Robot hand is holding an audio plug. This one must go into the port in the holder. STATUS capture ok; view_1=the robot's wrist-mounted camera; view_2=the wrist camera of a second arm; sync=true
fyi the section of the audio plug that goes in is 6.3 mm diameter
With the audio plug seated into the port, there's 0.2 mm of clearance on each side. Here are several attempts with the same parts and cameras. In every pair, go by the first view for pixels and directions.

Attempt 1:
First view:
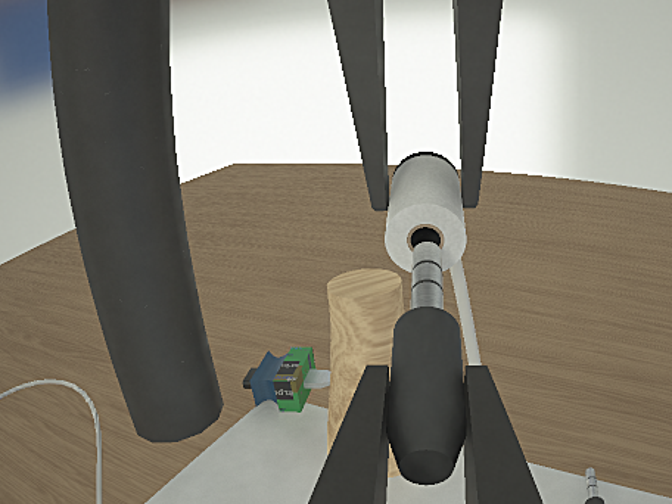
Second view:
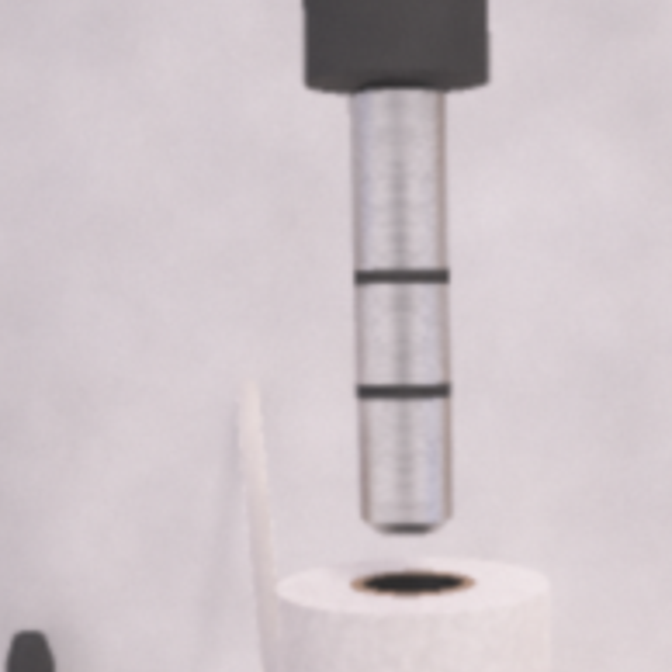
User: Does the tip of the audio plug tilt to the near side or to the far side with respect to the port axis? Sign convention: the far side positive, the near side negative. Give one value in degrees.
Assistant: 0
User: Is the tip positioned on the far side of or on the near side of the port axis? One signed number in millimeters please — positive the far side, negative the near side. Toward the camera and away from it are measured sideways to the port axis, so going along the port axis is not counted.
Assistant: 1
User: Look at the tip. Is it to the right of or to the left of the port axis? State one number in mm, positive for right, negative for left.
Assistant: 0
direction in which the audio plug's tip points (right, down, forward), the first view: [0.03, -0.67, 0.74]
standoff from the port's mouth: 3 mm

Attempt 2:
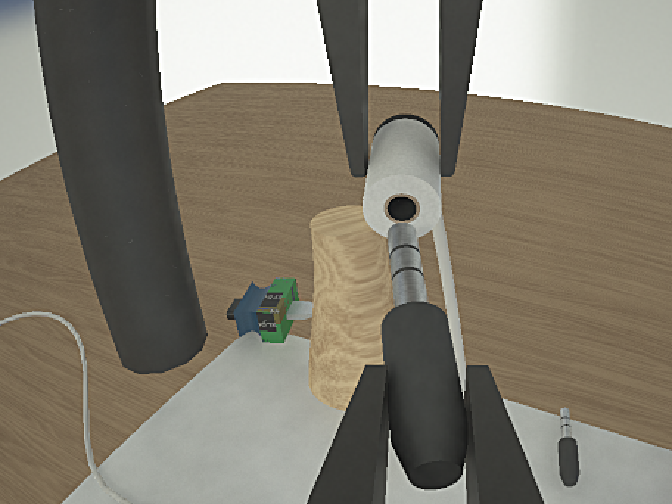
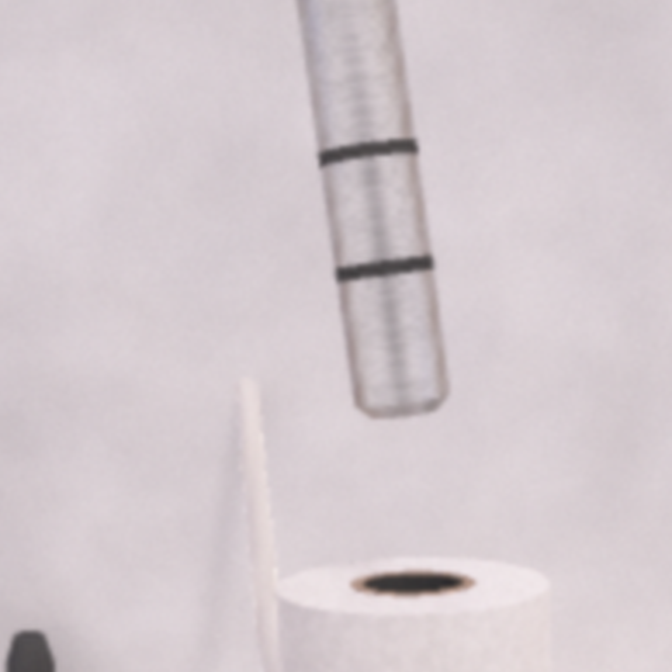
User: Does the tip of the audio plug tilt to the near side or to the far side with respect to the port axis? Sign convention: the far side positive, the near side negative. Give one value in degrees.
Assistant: 1
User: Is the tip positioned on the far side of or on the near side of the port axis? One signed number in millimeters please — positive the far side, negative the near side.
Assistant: -1
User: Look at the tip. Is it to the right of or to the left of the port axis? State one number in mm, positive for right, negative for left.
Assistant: 0
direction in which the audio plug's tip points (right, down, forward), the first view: [-0.09, -0.75, 0.65]
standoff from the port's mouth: 12 mm

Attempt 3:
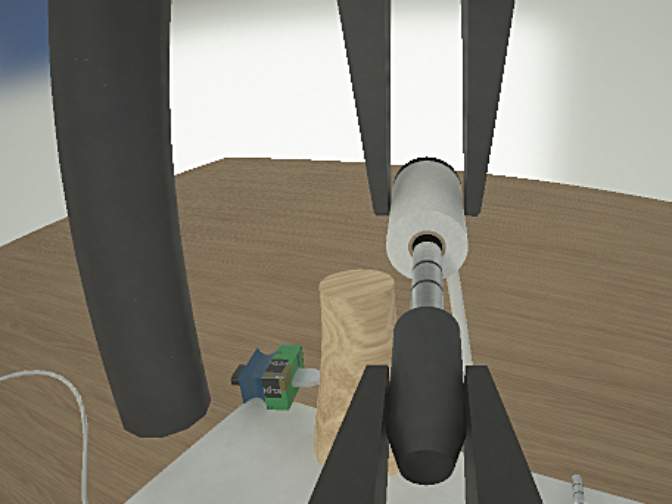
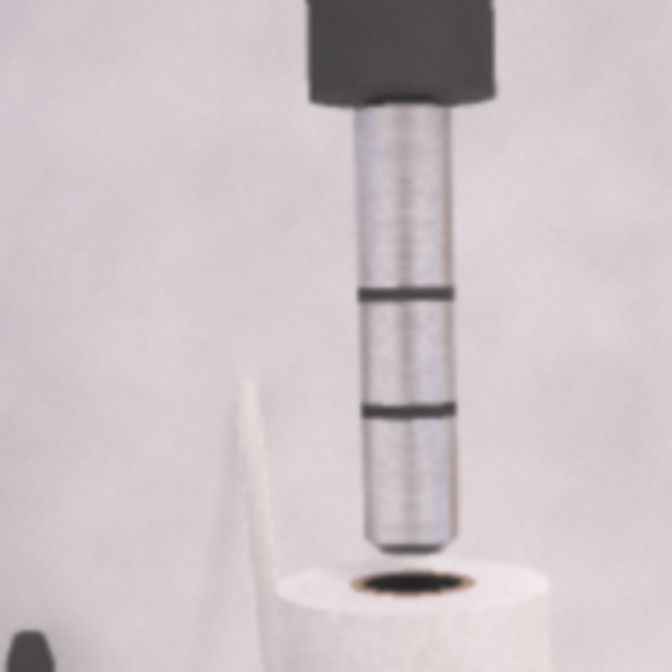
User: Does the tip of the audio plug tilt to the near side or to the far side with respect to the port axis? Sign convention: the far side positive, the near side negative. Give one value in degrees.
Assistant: 0
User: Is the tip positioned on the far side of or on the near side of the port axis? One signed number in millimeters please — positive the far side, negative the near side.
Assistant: 0
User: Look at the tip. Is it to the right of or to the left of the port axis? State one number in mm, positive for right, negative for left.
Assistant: 0
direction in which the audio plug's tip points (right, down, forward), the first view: [0.03, -0.67, 0.74]
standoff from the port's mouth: 2 mm

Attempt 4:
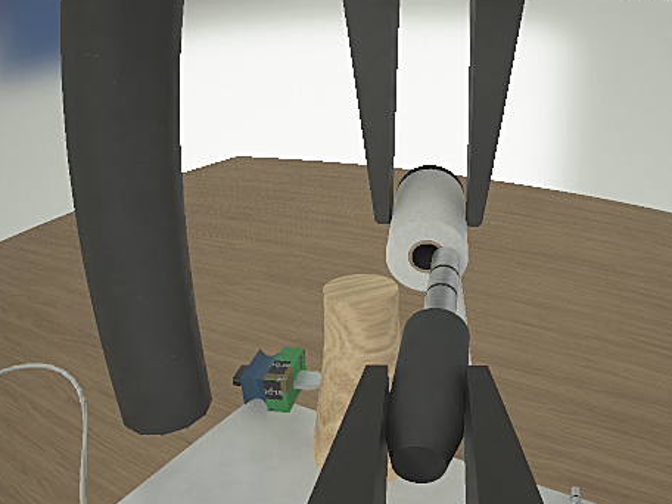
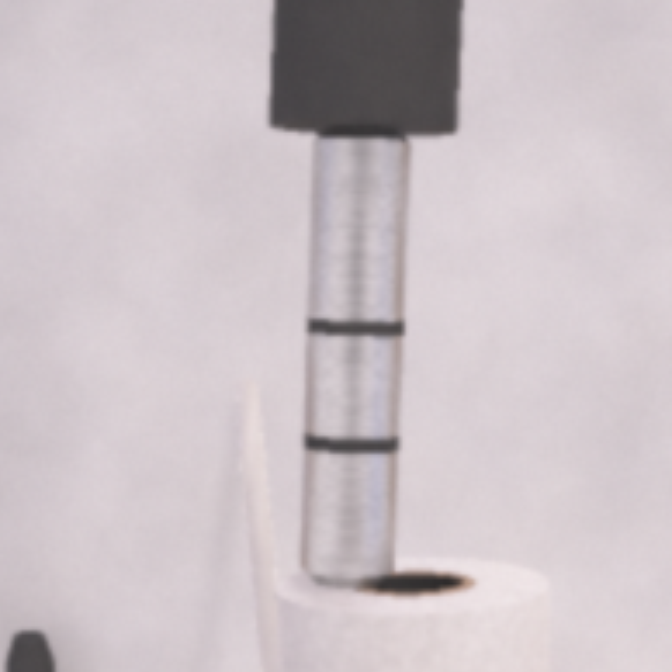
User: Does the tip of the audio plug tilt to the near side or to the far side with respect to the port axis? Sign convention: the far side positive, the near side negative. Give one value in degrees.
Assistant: 1
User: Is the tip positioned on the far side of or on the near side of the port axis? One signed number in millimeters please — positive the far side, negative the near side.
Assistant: 0
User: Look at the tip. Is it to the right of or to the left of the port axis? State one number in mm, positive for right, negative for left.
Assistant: 4
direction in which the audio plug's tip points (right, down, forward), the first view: [0.12, -0.65, 0.75]
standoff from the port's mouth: 0 mm

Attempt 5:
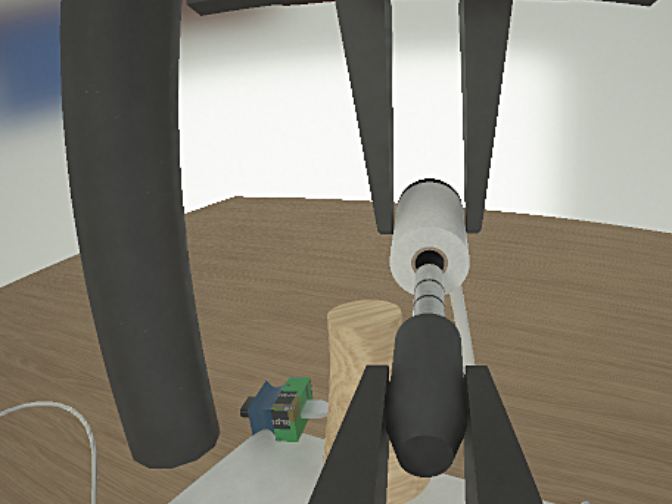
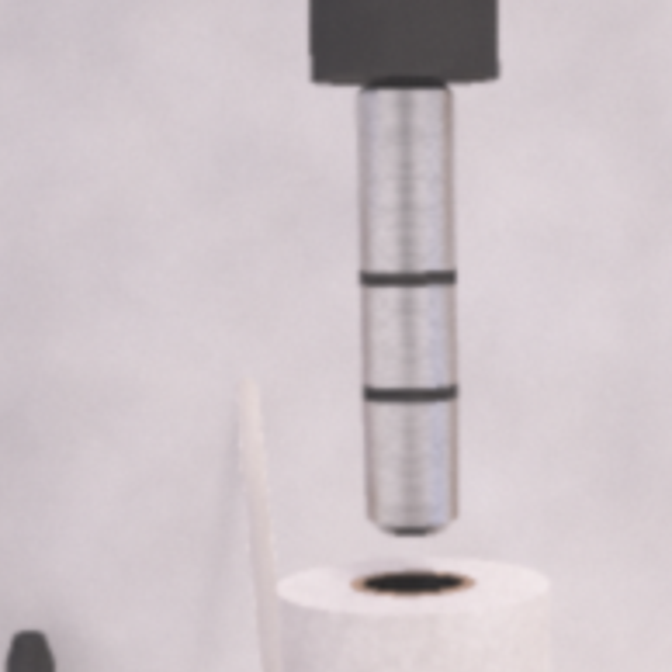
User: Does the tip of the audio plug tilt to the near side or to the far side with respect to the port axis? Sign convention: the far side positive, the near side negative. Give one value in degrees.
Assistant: 4
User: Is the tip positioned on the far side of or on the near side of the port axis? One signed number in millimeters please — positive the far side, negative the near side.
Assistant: 1
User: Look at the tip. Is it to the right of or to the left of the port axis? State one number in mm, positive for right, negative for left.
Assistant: 0
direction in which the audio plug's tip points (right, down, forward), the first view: [0.04, -0.57, 0.82]
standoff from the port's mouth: 3 mm
